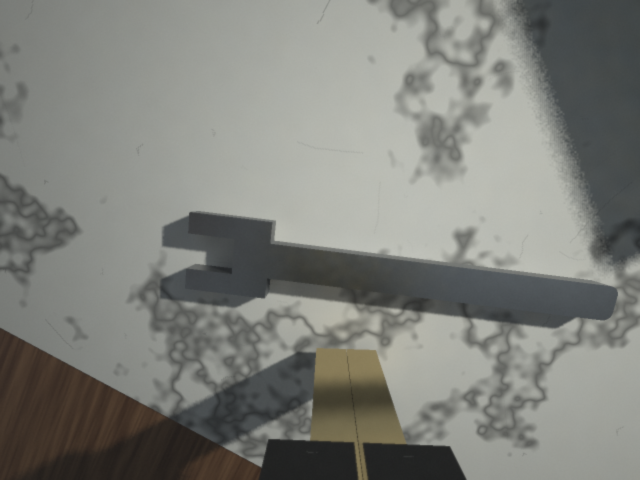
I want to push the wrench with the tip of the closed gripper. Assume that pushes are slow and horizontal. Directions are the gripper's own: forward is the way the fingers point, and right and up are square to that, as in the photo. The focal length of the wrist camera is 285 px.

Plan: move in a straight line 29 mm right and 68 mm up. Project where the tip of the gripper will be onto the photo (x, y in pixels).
(422, 205)

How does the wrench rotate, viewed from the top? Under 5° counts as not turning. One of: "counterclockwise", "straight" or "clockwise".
counterclockwise
